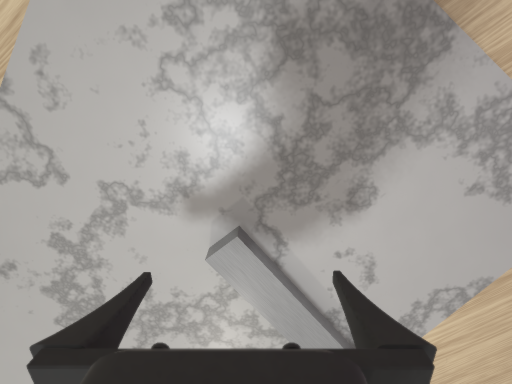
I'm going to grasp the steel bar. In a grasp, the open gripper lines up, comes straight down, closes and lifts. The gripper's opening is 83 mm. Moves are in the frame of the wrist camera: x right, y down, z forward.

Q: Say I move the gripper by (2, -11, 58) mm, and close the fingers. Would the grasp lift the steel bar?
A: No

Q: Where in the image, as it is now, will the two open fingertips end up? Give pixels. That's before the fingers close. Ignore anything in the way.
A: (188, 233) and (309, 231)

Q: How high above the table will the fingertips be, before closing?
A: 7 mm

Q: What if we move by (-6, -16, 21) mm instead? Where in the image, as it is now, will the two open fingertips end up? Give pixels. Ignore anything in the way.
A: (156, 235) and (310, 234)

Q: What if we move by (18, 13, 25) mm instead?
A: (202, 285) and (351, 285)
